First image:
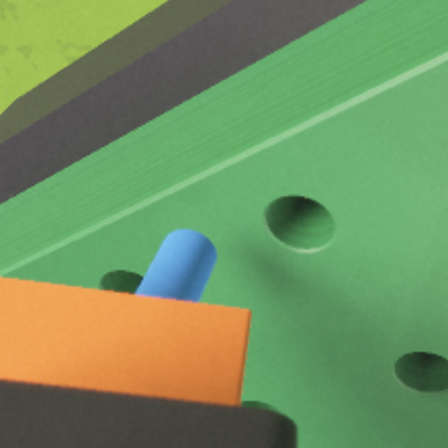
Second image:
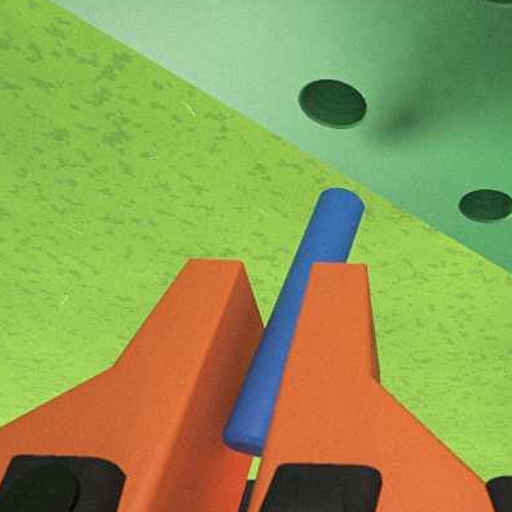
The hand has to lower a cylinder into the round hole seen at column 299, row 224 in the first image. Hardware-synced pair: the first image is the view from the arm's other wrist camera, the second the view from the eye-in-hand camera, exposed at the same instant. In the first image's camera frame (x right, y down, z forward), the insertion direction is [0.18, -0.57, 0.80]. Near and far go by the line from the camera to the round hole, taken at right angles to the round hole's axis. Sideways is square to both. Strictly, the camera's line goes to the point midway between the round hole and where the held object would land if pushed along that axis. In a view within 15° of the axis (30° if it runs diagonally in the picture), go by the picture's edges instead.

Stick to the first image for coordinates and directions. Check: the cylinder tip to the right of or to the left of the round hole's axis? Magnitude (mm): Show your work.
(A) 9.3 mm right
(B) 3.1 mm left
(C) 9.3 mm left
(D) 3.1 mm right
Tip at (191, 248), round hole at (299, 224)
Gap along the axis ≈ 6.4 mm
Pushed straight in, it lands at (211, 208)
Its miss has a component of 87.7 px left
Scale that way ≈ 9.41 px/mm
Offset = 87.7 / 9.41 = 9.3 mm
So: C
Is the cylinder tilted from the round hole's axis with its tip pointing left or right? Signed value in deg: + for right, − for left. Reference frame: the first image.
-1
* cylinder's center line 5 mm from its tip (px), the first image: (175, 281)
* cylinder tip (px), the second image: (343, 199)
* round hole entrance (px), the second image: (333, 105)
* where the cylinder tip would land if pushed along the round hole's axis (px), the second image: (353, 159)
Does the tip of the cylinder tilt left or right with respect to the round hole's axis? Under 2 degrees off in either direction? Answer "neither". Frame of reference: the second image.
right
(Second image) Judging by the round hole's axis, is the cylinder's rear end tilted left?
yes
